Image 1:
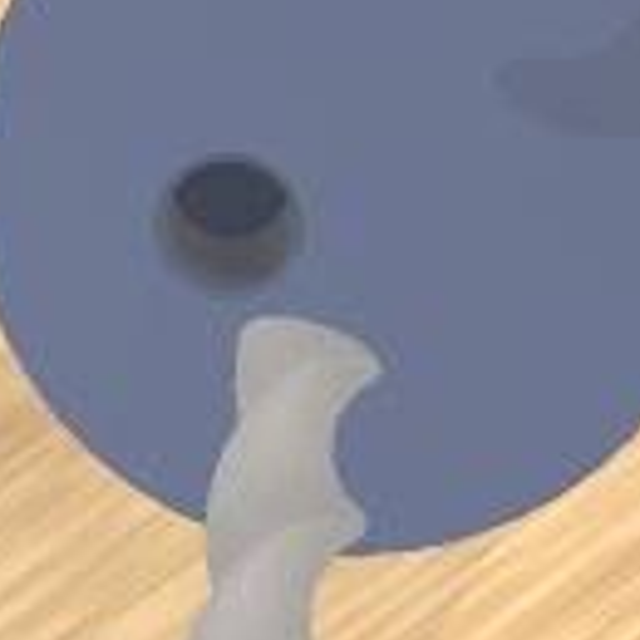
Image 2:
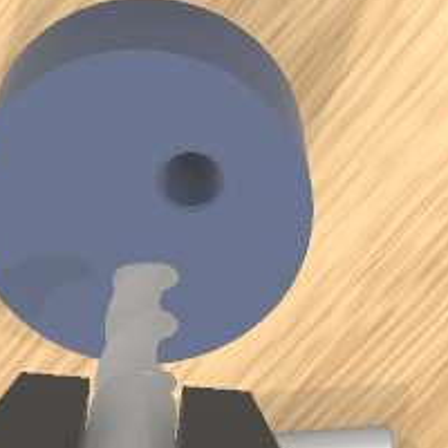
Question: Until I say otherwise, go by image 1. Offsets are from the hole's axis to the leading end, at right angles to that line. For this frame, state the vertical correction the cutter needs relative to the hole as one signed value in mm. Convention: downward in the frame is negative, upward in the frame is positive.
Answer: +2.5 mm
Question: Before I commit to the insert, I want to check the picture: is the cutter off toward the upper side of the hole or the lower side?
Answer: It's off toward the lower side in the picture.
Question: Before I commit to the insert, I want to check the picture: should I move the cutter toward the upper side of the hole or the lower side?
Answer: Move it toward the upper side in the picture.
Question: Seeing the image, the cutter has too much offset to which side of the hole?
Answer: The right
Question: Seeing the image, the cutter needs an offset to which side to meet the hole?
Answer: The left
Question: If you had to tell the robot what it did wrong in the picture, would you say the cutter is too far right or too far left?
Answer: I'd say it's too far right.
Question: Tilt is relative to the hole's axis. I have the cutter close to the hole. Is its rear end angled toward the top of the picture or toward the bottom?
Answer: Bottom
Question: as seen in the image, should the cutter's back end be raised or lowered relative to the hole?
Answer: it should be raised.
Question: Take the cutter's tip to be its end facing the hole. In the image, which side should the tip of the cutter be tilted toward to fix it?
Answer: Left
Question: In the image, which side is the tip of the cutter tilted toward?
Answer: Right
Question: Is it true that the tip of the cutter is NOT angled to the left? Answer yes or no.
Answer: yes
